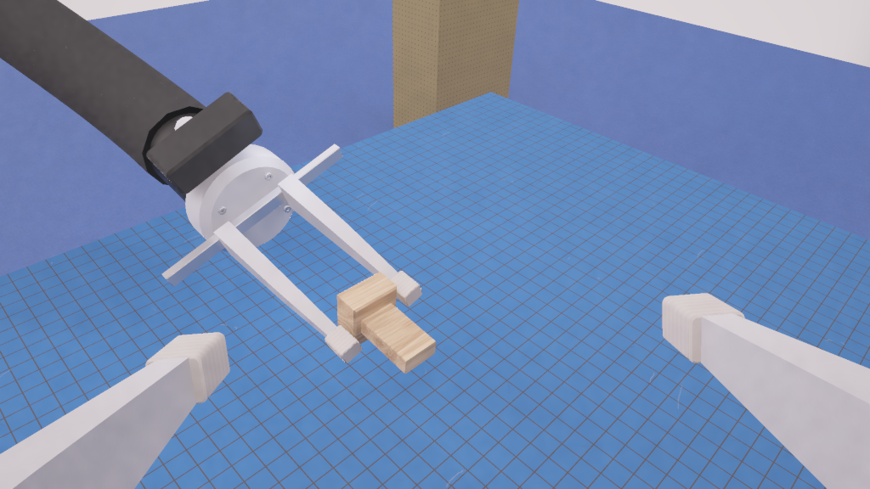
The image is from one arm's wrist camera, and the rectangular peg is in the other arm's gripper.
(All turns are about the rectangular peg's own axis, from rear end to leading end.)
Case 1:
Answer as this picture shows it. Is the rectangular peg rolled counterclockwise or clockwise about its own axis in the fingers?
Clockwise
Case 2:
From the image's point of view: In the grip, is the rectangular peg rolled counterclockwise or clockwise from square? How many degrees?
Clockwise, 20 deg
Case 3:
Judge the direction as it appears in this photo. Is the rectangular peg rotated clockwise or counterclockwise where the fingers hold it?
Clockwise
